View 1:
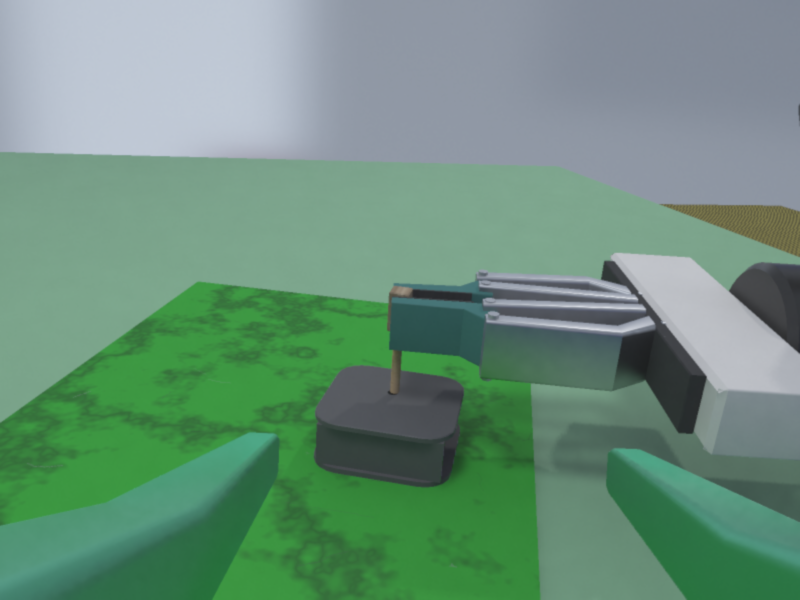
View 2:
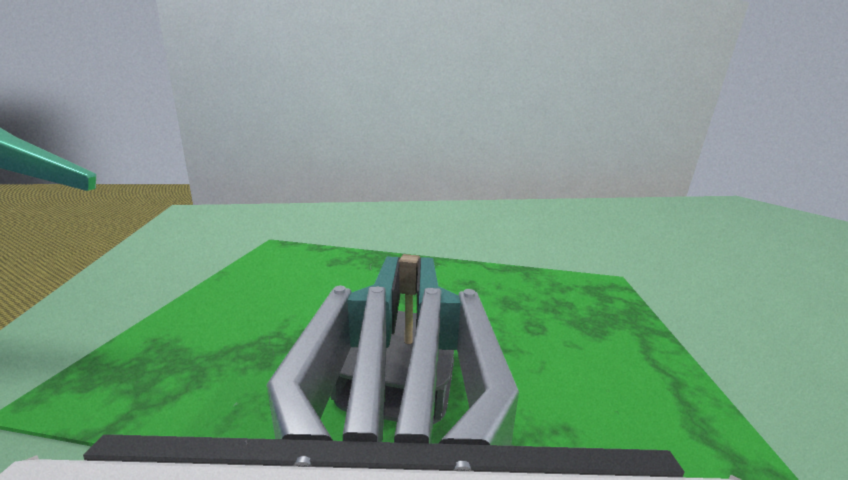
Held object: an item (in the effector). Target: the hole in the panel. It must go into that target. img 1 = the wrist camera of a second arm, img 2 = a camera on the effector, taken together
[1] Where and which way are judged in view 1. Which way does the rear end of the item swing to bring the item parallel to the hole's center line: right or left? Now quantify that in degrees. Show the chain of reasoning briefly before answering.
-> Tip at (394, 392)
50 mm back along its center line: (401, 291)
If it were straight, that would be at (401, 289)
The difference has a component of 0.8 px left
At about 2.29 px/mm, that's 0.8 / 2.29 = 0.3 mm
Its rear end leans asin(0.3 / 50) = 0° that way
=> 0°
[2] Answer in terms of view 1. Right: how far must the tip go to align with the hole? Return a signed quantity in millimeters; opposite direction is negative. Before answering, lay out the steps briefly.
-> Tip at (394, 392), hole at (392, 392)
Gap along the axis ≈ 0.2 mm
Pushed straight in, it lands at (394, 392)
Its miss has a component of 2.1 px right
Scale that way ≈ 2.17 px/mm
Offset = 2.1 / 2.17 = 1.0 mm
=> -1.0
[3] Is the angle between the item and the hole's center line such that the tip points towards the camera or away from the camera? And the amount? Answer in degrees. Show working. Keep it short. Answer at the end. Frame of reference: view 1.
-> Tip at (394, 392)
50 mm back along its center line: (401, 291)
If it were straight, that would be at (401, 289)
The difference has a component of 1.2 px towards the camera
At about 0.74 px/mm, that's 1.2 / 0.74 = 1.6 mm
Its rear end leans asin(1.6 / 50) = 2° that way, so its tip points away from the camera
=> 2° away
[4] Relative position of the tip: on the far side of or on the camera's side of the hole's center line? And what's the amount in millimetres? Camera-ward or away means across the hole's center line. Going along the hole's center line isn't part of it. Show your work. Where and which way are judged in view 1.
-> View 1: tip at (394, 392), hole at (392, 392)
View 2: tip at (408, 342), hole at (408, 341)
Let g be the gap along the axis, d the offset away from view 1's camera, and s the offset to the right in view 1
s ≈ 1.0 mm
In view 1 it looks 0.2 mm out along the axis: 0.89 g + 0.46 d = 0.2
In view 2 it looks 0.1 mm across the axis (right is positive): 1.0 d - 0.02 s = 0.1
Solving: g = 0.2 mm, d = 0.1 mm
=> 0.1 mm to the far side
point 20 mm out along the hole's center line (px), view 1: (395, 353)
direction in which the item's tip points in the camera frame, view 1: [-0.06, 0.93, 0.37]
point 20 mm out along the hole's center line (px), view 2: (409, 310)
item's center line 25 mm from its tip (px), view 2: (408, 302)
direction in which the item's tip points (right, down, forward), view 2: [-0.02, 0.94, 0.35]
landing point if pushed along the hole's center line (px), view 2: (408, 342)
